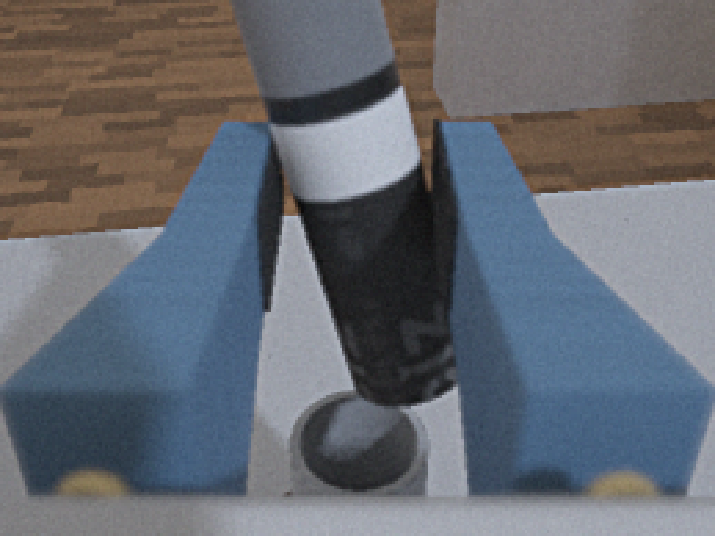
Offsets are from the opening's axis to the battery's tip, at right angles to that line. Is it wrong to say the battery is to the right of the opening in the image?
No
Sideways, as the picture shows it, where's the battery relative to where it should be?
Too far right
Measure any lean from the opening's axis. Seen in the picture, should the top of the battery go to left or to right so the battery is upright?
right
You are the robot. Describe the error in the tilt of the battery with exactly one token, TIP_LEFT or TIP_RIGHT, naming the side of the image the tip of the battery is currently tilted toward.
TIP_RIGHT
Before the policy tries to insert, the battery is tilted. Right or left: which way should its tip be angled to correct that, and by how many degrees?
Left, 15 degrees
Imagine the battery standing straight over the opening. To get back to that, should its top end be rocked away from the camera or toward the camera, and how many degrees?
Toward the camera, 9 degrees.
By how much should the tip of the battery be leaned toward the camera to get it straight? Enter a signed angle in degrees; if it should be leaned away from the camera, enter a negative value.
-9°
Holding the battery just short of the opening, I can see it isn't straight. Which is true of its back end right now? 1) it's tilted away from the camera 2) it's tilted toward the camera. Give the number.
1
